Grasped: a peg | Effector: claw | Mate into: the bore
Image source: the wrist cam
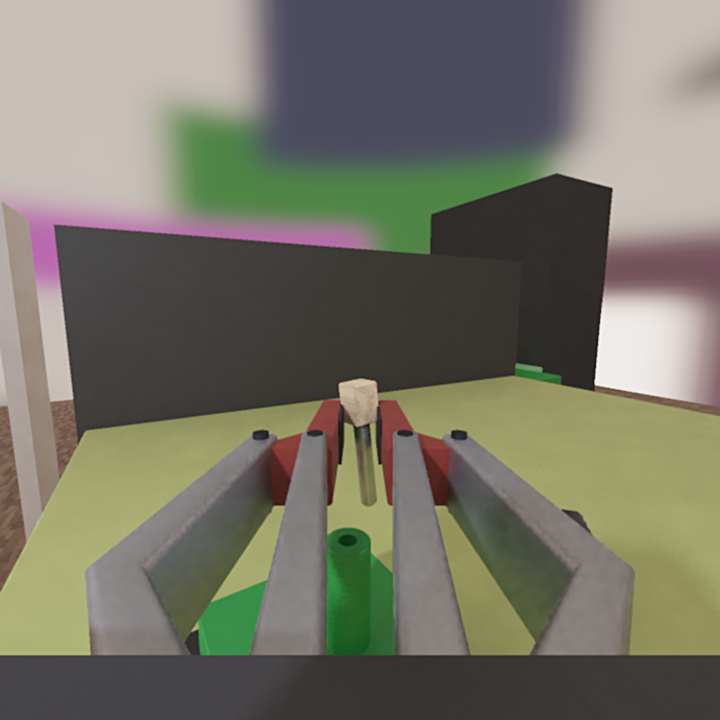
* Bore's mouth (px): [347, 540]
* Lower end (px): [369, 503]
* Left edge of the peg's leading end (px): [363, 504]
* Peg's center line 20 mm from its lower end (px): [364, 455]
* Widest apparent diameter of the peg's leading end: 12 px
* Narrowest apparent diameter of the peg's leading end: 6 px
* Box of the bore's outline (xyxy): [338, 534, 357, 546]
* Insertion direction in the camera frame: [0.00, 0.99, 0.14]
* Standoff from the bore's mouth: 9.7 mm
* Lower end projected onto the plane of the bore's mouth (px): [369, 525]
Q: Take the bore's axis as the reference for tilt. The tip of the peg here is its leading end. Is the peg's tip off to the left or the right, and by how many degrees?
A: The right, 6°
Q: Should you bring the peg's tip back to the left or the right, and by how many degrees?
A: The left, 6°
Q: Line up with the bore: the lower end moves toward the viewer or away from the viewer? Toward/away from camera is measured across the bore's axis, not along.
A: Toward
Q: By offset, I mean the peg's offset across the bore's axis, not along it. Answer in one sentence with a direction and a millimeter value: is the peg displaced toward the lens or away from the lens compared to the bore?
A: It is displaced 9.5 mm away from the lens.
